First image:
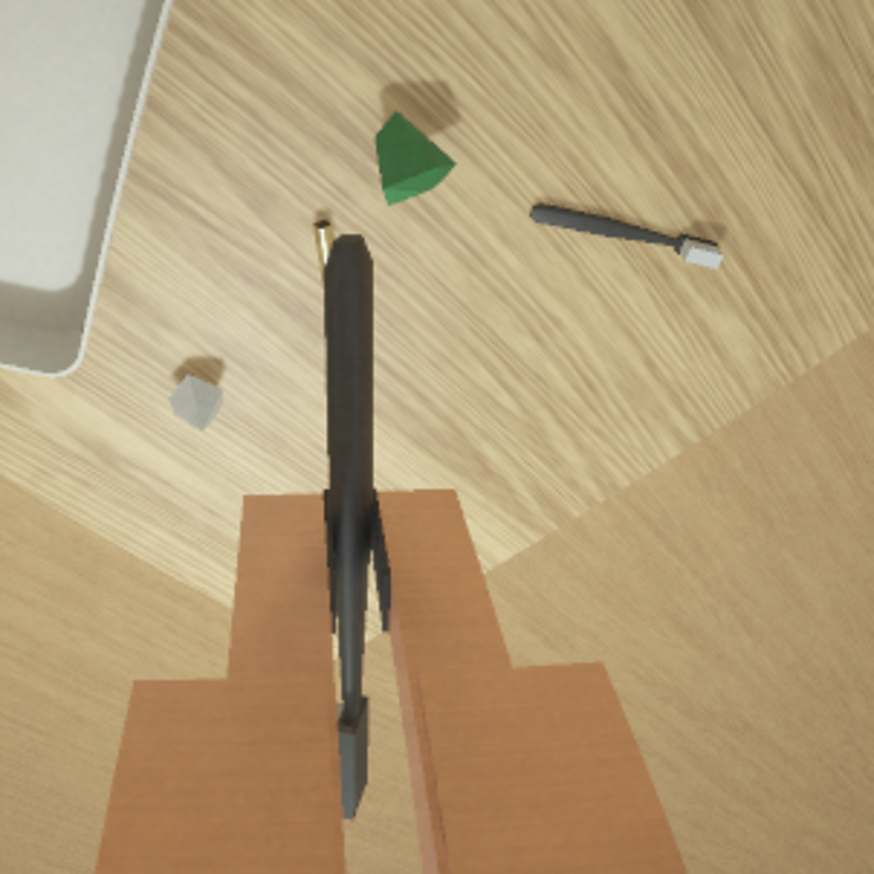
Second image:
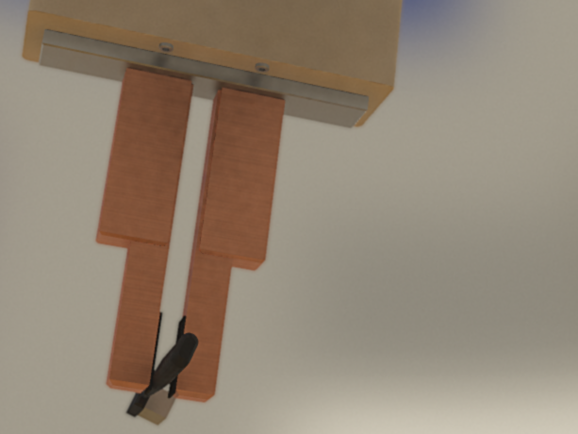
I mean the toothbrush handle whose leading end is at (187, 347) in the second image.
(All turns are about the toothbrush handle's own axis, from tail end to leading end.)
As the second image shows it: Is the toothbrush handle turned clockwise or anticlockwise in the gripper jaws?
clockwise

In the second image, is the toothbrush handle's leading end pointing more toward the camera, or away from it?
toward
